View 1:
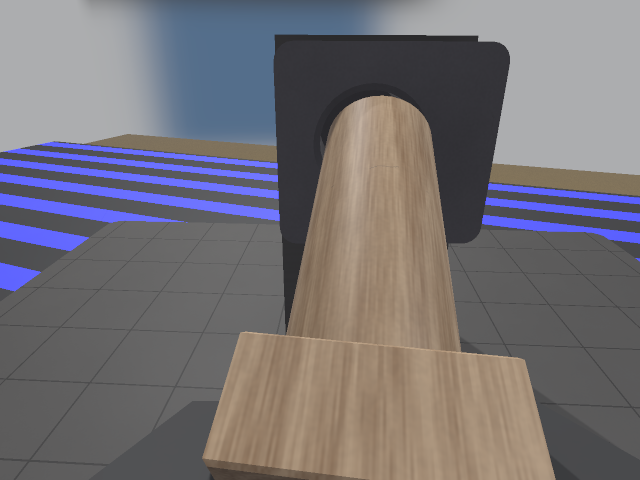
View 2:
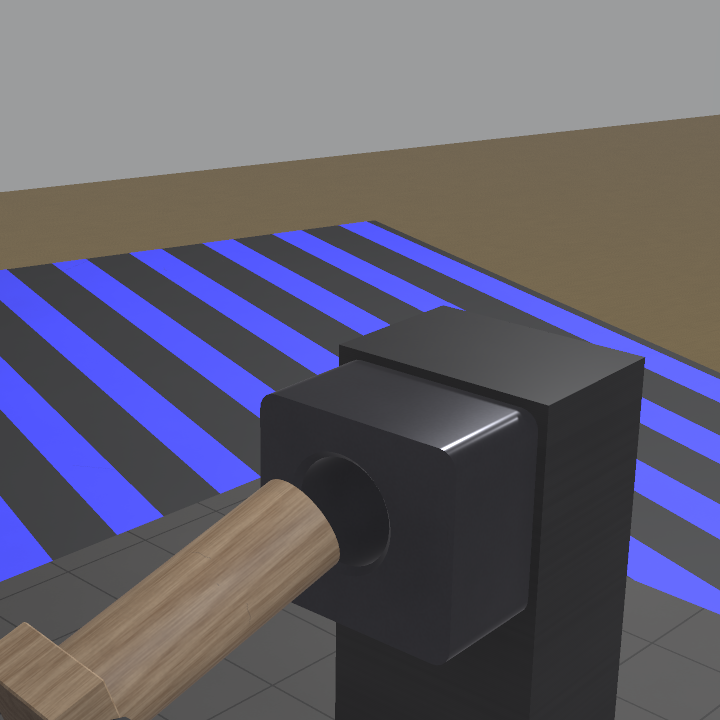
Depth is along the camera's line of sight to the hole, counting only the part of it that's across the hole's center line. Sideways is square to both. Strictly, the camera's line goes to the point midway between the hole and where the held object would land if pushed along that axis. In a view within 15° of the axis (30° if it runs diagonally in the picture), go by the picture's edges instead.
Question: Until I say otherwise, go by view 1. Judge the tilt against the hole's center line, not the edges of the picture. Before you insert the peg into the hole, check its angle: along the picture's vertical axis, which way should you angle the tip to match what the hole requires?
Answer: Down

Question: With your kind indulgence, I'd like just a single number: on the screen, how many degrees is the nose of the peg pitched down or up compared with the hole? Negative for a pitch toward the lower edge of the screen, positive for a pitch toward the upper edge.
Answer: +20°

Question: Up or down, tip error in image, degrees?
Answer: Up 20°

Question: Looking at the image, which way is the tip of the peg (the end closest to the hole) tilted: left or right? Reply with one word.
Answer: right

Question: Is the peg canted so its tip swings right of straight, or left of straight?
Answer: Right

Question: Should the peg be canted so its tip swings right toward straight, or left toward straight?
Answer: Left

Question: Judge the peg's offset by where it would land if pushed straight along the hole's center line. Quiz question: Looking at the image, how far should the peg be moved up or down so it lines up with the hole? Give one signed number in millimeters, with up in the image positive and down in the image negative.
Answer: -2.8 mm

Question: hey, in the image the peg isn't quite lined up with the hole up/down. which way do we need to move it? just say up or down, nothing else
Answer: down
